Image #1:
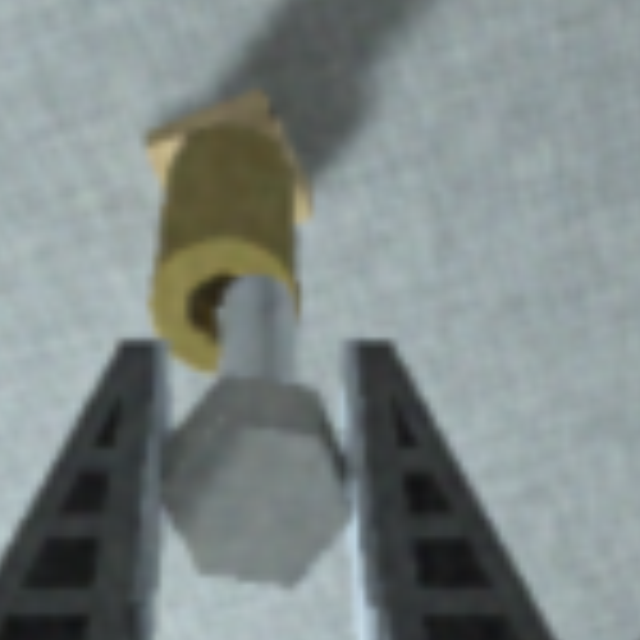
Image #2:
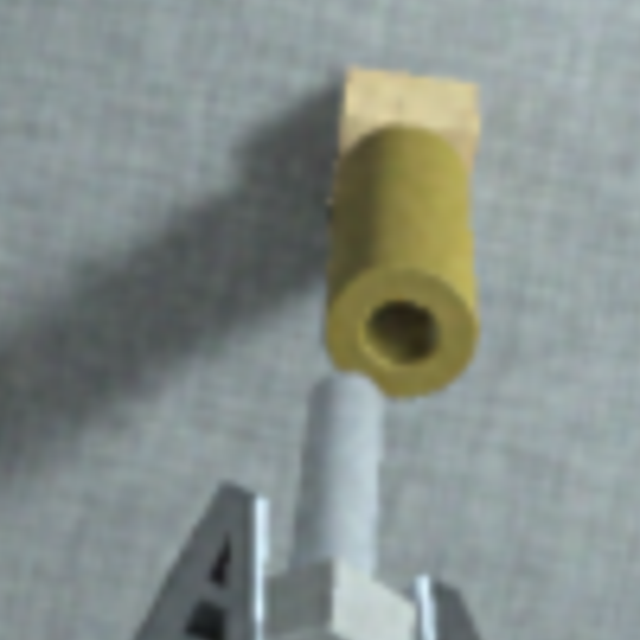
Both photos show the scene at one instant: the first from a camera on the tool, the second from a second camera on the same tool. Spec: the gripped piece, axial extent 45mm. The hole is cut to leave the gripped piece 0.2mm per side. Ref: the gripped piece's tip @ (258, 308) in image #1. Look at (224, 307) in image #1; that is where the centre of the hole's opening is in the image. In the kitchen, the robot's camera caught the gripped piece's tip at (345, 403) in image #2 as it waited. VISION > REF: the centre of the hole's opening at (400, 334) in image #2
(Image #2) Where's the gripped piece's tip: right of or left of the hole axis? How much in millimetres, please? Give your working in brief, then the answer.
Leading end at (345, 403), hole at (400, 334)
Gap along the axis ≈ 11.1 mm
Pushed straight in, it lands at (348, 351)
Its miss has a component of 51.3 px left
Scale that way ≈ 8.3 px/mm
Offset = 51.3 / 8.3 = 6.2 mm
Final answer: left, 6.2 mm

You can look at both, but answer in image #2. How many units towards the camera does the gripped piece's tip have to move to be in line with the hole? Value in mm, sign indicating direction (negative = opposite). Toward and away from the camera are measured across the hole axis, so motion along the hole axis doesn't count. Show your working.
Image #2: leading end at (345, 403), hole at (400, 334)
Image #1: leading end at (258, 308), hole at (224, 307)
Let g be the gap along the axis, d the offset away from image #2's camera, and s the offset to the right in image #2
s ≈ -6.2 mm
In image #2 it looks 7.9 mm out along the axis: 0.52 g + 0.85 d + 0.02 s = 7.9
In image #1 it looks -0.1 mm out along the axis: 0.44 g - 0.78 d + 0.45 s = -0.1
Solving: g = 11.0 mm, d = 2.7 mm
Final answer: 2.7
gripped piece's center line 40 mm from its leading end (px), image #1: (256, 479)
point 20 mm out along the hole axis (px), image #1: (221, 387)
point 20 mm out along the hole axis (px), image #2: (399, 430)
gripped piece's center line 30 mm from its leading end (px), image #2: (328, 586)
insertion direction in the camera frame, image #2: [0.05, -0.38, 0.92]
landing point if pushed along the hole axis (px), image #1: (258, 268)

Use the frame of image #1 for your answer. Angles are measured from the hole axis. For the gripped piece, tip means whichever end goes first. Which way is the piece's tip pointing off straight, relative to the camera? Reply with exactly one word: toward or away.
away

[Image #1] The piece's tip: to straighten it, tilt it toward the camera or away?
Toward, by 3°.

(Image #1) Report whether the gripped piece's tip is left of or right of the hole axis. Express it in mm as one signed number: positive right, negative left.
4.1

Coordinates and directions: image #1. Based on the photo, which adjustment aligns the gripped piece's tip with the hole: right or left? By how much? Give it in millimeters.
left, 4.1 mm
